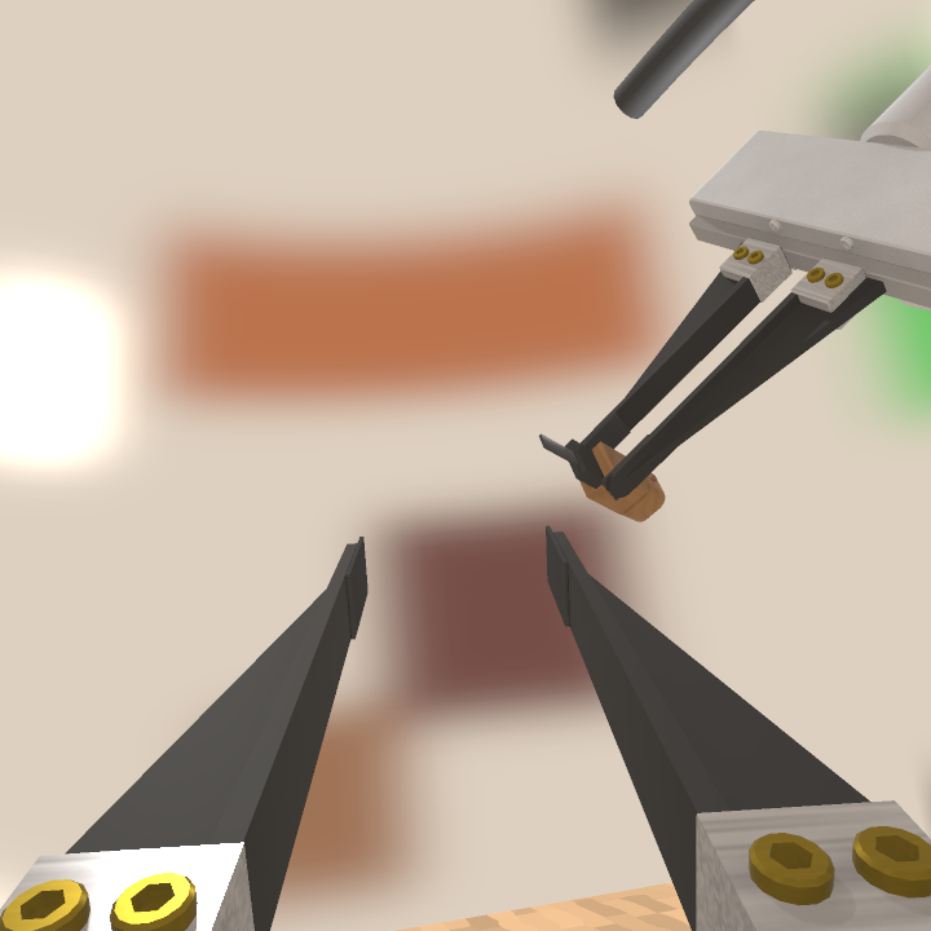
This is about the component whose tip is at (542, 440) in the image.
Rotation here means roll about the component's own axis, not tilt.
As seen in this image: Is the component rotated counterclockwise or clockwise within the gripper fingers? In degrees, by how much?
Clockwise, 19.8 degrees
